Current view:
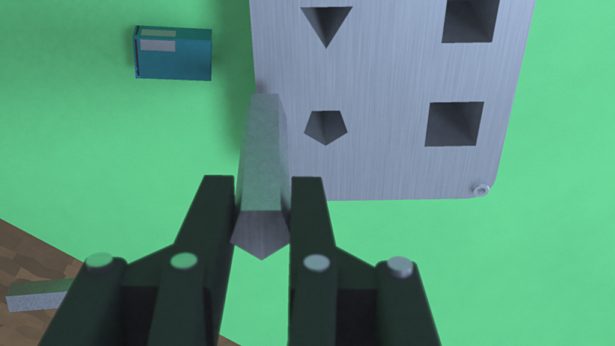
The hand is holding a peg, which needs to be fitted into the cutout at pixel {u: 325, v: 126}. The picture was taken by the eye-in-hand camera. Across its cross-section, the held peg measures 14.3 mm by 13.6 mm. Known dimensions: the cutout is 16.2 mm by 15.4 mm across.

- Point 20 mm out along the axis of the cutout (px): (327, 159)
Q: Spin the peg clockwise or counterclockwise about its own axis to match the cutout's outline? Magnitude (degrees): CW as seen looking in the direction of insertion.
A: Counterclockwise, 2°
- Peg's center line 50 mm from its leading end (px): (262, 180)
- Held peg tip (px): (265, 110)
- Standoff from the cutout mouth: 10.7 mm
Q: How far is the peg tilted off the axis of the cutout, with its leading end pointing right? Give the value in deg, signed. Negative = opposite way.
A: -2
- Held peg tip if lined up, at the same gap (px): (326, 143)
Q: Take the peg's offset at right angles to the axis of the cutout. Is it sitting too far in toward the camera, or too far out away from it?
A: Too far in toward the camera
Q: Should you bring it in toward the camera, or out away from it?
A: Out away from it
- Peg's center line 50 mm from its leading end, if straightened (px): (257, 209)
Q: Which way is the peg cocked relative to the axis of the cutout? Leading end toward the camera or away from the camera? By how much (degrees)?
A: Away, 11°
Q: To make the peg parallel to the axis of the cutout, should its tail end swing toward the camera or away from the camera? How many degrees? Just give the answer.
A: Away, 11°
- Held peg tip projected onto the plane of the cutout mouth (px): (266, 94)
